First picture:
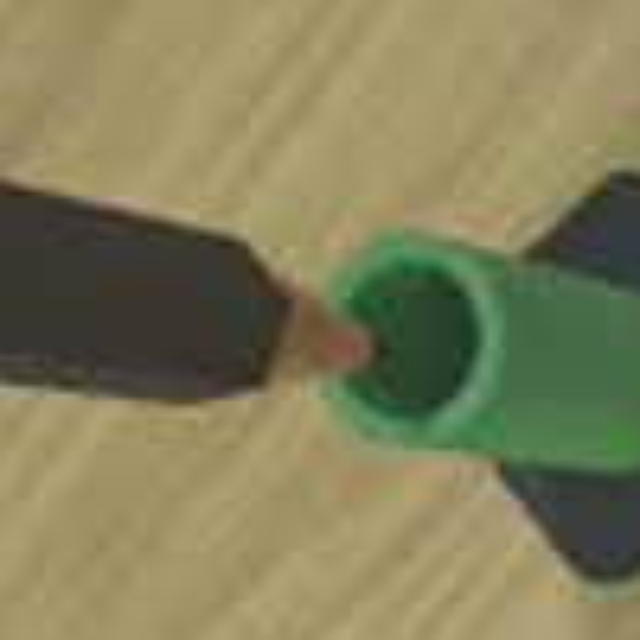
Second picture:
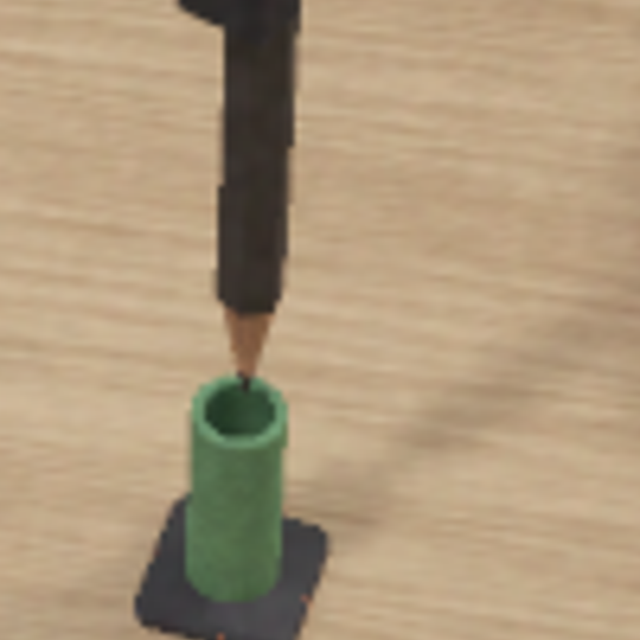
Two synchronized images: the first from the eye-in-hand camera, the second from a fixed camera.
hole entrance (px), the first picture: [403, 339]
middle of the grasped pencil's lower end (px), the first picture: [389, 354]
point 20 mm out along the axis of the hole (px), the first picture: [256, 310]
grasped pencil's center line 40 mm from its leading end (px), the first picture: [49, 293]
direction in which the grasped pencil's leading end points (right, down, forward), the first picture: [0.45, 0.00, 0.89]
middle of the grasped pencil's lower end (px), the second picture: [245, 390]
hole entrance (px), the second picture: [239, 409]
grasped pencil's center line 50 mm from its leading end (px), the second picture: [255, 167]
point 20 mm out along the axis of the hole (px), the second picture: [243, 324]
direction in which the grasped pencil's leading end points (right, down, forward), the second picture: [0.05, 0.70, 0.71]
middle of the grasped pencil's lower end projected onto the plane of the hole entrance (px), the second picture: [244, 403]
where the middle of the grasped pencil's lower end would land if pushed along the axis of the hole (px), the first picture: [410, 357]
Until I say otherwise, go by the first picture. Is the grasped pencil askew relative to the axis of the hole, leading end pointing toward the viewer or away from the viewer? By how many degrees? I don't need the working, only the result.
0°
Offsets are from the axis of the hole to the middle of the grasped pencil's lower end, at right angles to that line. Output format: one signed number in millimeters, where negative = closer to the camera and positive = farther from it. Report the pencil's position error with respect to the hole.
-1
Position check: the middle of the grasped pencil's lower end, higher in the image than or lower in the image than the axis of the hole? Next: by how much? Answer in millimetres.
lower, 1 mm
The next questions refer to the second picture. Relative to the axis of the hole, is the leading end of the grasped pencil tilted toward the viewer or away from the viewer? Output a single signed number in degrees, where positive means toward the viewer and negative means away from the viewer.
0
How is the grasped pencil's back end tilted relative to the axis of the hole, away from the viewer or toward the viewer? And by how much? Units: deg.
0°
